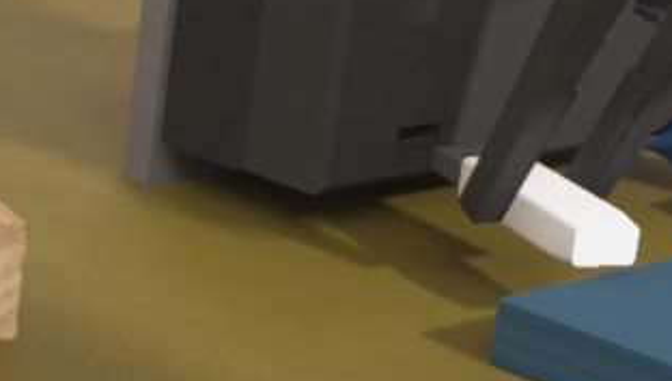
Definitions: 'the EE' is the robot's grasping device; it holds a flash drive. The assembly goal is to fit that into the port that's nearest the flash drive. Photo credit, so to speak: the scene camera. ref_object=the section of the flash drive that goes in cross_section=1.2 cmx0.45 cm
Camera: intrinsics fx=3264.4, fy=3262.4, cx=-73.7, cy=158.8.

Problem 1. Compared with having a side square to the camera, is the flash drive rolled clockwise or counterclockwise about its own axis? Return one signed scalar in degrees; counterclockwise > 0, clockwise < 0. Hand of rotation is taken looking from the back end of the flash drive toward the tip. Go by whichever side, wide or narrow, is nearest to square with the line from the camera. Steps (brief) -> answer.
Across its tip, its midline runs from (460, 169) to (463, 146)
Square to the camera, that would run from (455, 168) to (468, 147)
So it's rolled about 28° counterclockwise
=> 28

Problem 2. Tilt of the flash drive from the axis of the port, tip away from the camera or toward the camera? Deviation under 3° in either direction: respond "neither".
away

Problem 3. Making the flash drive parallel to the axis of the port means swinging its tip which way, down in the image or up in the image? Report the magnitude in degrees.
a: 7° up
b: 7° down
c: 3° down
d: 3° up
b

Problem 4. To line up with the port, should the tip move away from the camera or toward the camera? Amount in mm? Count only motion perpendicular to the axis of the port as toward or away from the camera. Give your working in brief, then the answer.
Tip at (462, 157), port at (418, 137)
Gap along the axis ≈ 13.1 mm
Pushed straight in, it lands at (408, 139)
Its miss has a component of 9.0 px toward the camera
Scale that way ≈ 3.29 px/mm
Offset = 9.0 / 3.29 = 2.7 mm
=> 2.7 mm away

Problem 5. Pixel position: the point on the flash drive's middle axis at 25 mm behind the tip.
(528, 198)

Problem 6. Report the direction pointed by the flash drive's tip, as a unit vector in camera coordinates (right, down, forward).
[-0.32, -0.29, 0.90]

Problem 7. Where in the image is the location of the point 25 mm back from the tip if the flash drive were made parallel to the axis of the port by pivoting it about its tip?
(568, 195)
